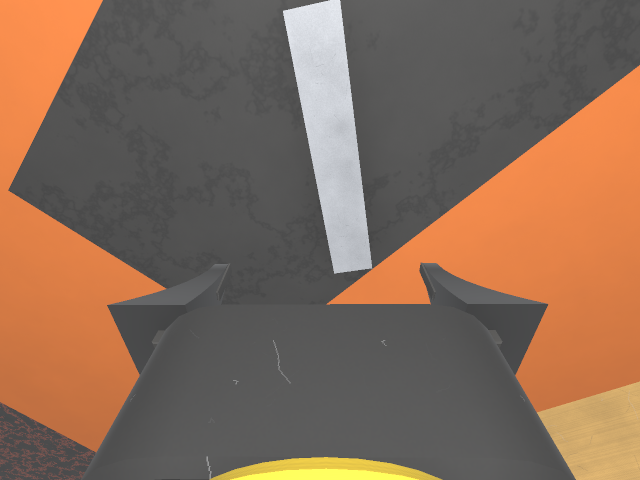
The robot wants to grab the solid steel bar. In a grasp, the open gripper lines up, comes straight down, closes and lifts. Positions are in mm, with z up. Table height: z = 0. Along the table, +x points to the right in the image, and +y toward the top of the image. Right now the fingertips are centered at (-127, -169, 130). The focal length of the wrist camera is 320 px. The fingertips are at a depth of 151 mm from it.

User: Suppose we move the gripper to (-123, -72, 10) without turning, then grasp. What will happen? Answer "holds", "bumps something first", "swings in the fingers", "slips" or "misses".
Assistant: swings in the fingers
